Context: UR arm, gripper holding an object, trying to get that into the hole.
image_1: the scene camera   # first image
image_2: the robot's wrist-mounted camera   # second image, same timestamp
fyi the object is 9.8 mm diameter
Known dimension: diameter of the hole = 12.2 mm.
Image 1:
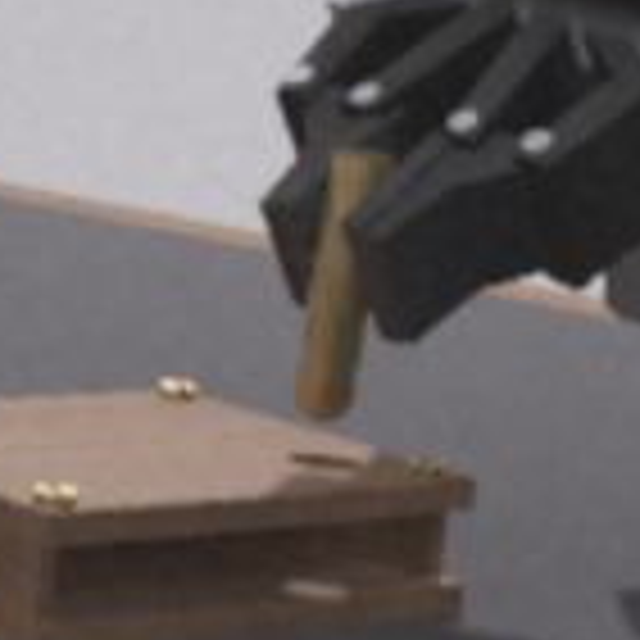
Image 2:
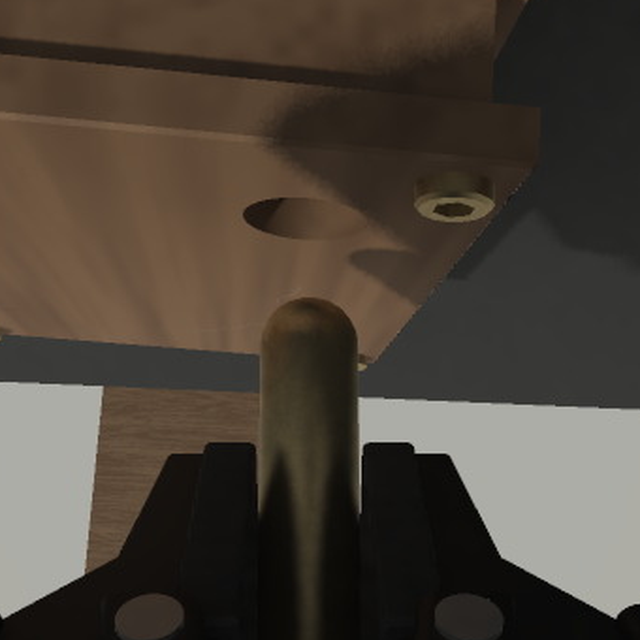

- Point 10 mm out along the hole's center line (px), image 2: [298, 320]
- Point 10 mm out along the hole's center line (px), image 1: [331, 401]
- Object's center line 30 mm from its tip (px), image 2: [309, 606]
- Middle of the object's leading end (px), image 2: [309, 299]
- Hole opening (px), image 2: [305, 220]
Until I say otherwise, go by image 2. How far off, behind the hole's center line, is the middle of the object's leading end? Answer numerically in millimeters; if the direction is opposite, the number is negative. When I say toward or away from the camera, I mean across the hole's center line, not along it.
3.3
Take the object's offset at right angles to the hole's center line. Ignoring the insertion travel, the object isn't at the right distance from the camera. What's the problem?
It's too far from the camera.
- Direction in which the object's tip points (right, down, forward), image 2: [0.00, -0.99, 0.13]
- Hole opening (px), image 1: [324, 461]
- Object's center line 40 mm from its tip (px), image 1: [359, 178]
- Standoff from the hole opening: 7.0 mm
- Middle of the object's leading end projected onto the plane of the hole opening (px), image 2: [313, 232]
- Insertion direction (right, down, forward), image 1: [-0.10, 0.98, 0.15]
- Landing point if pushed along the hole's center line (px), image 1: [315, 464]
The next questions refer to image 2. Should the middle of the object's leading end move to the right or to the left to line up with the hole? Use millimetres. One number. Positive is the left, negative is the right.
0.9
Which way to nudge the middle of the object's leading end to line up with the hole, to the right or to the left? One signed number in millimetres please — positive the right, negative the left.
-0.9
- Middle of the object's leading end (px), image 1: [319, 421]
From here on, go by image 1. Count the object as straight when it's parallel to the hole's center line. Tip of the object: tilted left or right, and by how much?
Left by 2.9°
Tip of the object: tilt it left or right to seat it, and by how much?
Right by 2.9°
